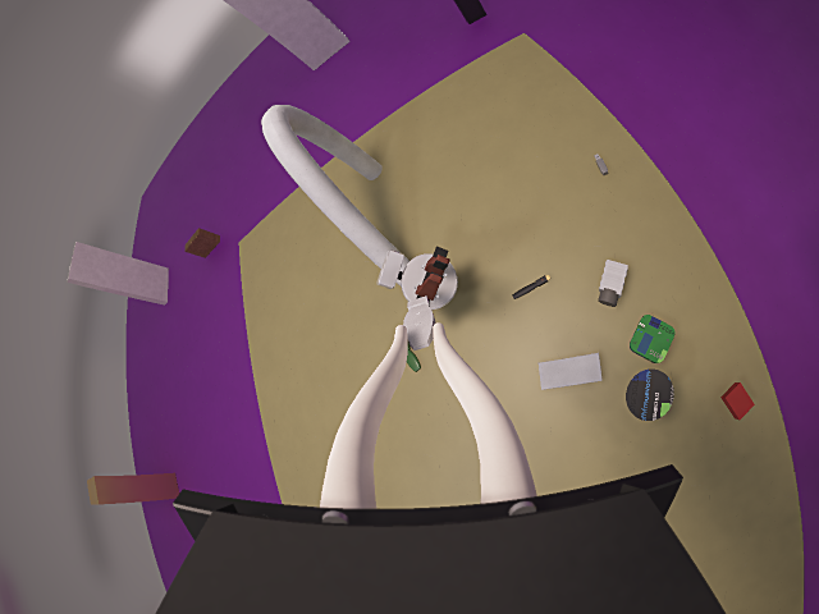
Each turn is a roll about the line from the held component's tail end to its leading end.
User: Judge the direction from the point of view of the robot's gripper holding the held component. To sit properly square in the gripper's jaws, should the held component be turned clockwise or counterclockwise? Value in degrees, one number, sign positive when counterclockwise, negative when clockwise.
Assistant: -16.0
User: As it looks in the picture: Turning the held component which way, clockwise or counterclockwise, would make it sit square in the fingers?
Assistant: clockwise
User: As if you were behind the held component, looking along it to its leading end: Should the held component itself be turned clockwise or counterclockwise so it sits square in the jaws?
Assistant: clockwise
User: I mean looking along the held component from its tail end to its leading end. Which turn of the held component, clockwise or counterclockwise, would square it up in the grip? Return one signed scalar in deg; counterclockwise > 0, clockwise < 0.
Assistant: -16.0
